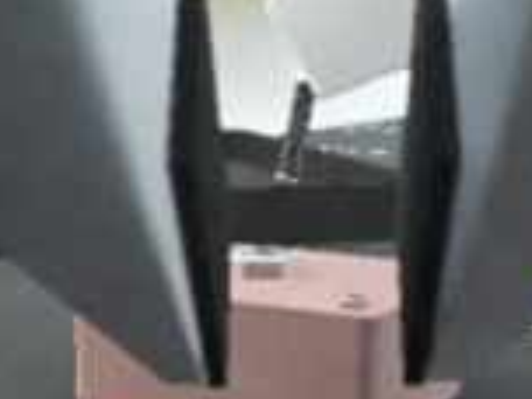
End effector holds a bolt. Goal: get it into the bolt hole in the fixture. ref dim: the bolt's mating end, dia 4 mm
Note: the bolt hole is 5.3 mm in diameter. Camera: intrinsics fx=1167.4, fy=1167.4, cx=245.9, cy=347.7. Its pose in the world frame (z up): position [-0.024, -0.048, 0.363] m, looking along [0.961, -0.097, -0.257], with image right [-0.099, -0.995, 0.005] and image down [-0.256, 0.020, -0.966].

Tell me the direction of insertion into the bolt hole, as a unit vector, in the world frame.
[0.00, 0.00, -1.00]
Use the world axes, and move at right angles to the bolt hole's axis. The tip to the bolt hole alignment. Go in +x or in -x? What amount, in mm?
Unclear from this view: somewhere between 9.0 mm -x and 2.0 mm +x. I'd look again from closer, or from another side.
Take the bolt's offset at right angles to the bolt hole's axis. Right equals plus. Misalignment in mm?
4.0 mm
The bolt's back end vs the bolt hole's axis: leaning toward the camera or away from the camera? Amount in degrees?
Unclear from this view: somewhere between 2° toward and 32° away. A closer look or another angle would help.
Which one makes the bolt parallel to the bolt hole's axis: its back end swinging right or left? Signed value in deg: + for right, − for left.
-11
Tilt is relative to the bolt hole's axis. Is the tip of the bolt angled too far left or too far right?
Too far left
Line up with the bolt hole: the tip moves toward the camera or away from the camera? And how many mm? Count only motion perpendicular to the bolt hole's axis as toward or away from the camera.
Can't tell exactly from this view: somewhere between 6.0 mm toward and 7.0 mm away. I'd look again from closer, or from another side.
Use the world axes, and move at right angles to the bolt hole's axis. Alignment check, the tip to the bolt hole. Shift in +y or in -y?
+y
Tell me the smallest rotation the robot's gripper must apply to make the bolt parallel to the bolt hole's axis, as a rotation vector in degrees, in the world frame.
[-13, -14, 0]
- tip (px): [287, 181]
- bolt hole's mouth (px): [261, 251]
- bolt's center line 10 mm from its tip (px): [299, 120]
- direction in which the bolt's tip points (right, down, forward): [-0.20, 0.98, -0.02]
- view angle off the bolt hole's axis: 80°
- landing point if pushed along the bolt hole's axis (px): [286, 250]
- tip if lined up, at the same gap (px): [262, 182]
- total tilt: 19°
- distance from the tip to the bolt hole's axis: 4.2 mm
